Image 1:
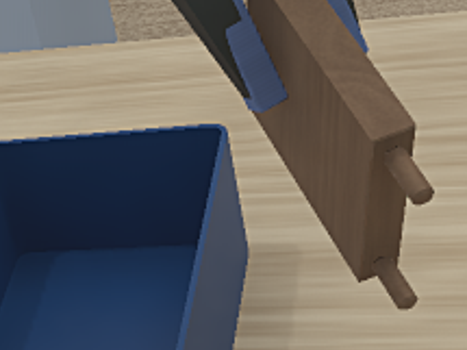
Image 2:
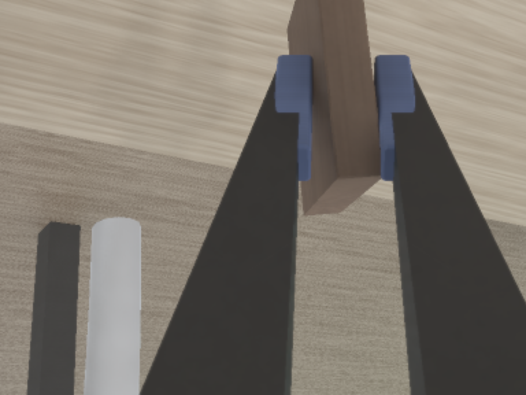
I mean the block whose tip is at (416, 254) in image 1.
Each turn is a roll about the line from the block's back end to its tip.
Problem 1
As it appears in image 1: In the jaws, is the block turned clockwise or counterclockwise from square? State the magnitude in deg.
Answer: 5.8° clockwise
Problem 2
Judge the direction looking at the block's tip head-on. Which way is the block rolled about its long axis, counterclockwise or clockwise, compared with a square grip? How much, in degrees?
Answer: 5.8° clockwise
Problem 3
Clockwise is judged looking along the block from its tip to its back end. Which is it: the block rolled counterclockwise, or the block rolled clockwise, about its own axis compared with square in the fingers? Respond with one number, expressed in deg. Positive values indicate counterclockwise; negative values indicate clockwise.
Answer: -5.8
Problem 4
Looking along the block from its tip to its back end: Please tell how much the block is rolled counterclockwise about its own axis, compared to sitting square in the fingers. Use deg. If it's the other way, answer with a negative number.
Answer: -5.8
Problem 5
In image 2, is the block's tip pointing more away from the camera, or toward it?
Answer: Away
